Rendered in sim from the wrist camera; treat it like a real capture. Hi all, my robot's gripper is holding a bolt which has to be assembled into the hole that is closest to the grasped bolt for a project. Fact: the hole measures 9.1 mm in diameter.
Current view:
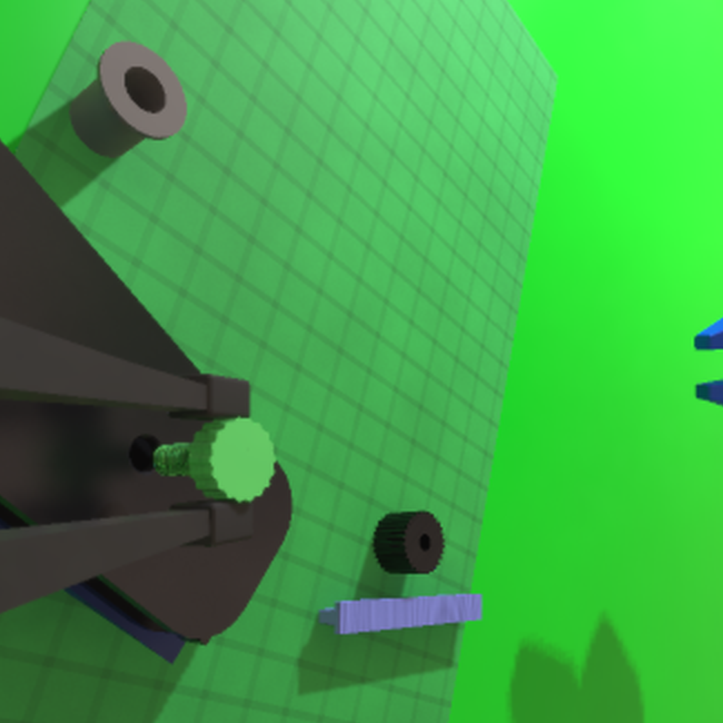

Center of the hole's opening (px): (146, 454)
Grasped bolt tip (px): (165, 460)
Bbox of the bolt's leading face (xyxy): [152, 445, 178, 475]
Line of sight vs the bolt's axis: 36 degrees
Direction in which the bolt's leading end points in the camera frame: [-0.82, 0.00, 0.57]
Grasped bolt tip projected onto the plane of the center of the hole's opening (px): (147, 460)
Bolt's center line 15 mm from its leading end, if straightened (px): (205, 459)
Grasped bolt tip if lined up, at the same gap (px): (165, 454)
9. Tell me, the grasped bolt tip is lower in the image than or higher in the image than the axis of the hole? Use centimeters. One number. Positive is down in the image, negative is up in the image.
+0.16
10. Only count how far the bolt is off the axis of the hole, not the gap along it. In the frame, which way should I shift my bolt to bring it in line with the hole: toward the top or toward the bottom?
top
